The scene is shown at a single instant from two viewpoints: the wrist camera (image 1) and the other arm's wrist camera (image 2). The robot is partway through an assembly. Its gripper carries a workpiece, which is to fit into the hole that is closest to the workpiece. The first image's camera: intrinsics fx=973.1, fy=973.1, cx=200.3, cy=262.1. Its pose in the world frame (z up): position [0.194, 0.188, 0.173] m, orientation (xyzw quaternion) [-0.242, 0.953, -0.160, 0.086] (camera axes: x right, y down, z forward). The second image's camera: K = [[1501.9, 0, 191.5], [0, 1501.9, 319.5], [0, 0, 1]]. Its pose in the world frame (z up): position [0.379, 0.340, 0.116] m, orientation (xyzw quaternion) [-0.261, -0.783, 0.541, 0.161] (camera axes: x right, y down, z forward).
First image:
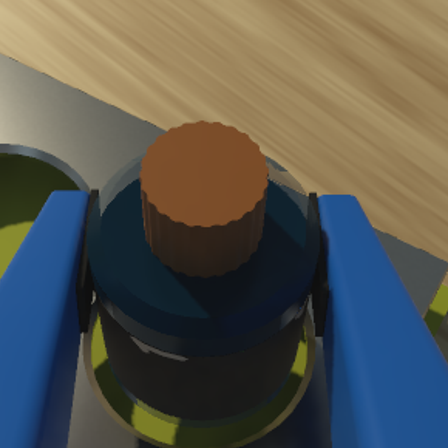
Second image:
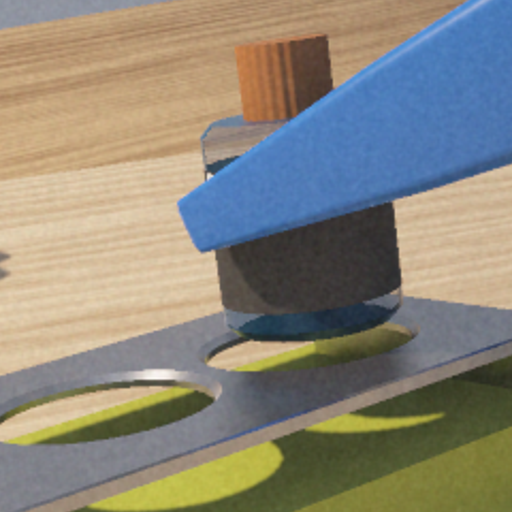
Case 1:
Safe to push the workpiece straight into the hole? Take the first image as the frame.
Yes. It's lined up and straight, so push it straight in.
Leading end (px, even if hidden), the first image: [201, 341]
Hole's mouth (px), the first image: [199, 340]
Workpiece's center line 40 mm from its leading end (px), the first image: [203, 206]
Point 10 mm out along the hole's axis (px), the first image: [199, 313]
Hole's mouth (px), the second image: [307, 339]
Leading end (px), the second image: [314, 322]
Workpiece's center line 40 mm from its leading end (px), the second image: [286, 86]
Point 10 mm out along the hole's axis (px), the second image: [300, 282]
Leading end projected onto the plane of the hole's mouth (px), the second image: [317, 339]
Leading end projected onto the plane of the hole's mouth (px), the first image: [201, 349]
